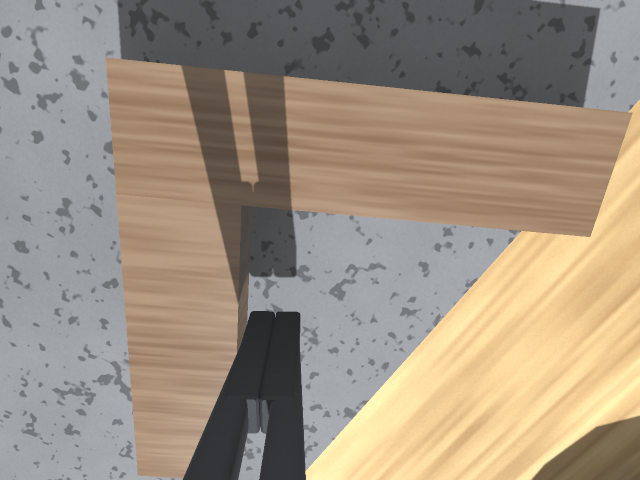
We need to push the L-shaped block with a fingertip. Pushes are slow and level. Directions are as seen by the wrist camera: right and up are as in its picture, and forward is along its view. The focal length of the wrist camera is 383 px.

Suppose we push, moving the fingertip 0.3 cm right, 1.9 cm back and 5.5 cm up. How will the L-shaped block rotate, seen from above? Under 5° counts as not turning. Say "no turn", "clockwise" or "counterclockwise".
no turn
